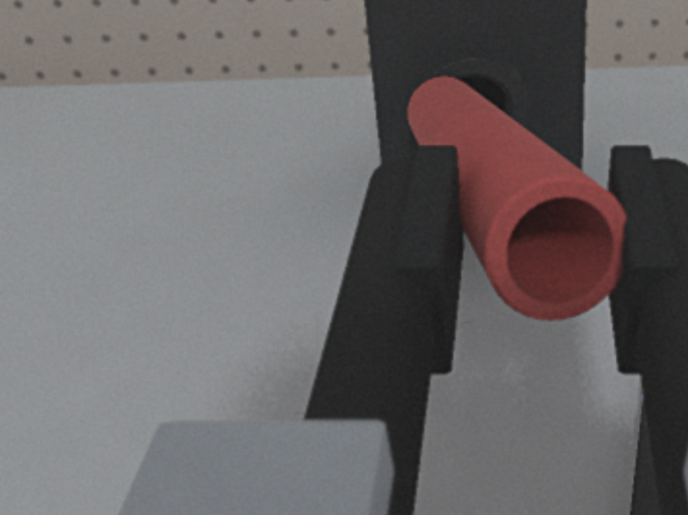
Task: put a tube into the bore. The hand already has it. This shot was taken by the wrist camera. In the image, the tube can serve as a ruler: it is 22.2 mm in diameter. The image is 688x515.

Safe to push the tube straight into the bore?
No. Tilt the tube's rear end 8.5° to the left and 14.1° away from the viewer, pivoting on its tip. Move the tube 9.6 mm to the right and 7.3 mm away from the viewer. Then guide it straight in.
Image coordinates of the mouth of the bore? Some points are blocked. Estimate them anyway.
(473,110)
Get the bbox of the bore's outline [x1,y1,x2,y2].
[439, 78, 508, 141]
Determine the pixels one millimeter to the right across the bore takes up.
3.0
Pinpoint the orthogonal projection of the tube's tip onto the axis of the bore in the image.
(476,131)
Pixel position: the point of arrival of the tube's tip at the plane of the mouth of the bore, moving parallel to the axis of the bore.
(443,92)
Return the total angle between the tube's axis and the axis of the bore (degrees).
16.5
